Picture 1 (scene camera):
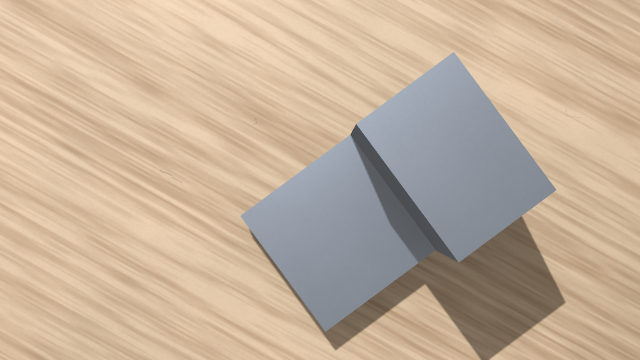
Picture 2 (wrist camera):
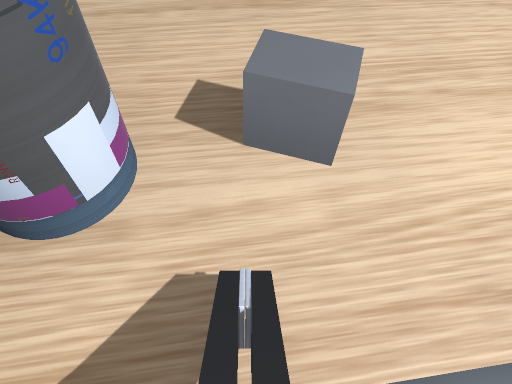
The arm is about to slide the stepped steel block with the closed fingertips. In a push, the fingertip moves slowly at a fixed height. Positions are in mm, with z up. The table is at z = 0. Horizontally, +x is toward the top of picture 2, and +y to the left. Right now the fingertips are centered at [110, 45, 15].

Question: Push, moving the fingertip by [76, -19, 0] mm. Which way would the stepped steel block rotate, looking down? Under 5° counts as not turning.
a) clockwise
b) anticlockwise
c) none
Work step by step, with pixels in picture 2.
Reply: The push goes from [245, 287] to [289, 122].
In picture 2, it goes mostly up.
The center of mass is at [301, 95].
The push's line passes through the center of mass.
Pushing up, through the center of mass, slides it with almost no turn.
Answer: c
